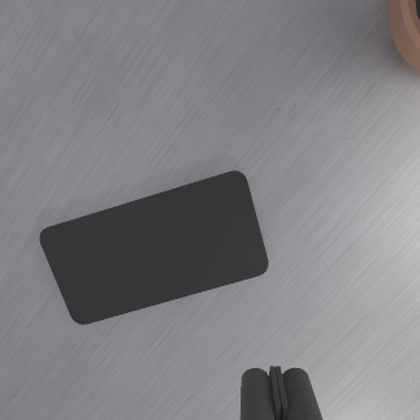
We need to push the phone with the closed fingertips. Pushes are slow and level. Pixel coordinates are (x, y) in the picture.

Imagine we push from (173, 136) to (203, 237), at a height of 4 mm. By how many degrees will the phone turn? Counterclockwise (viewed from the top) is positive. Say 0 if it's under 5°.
-26
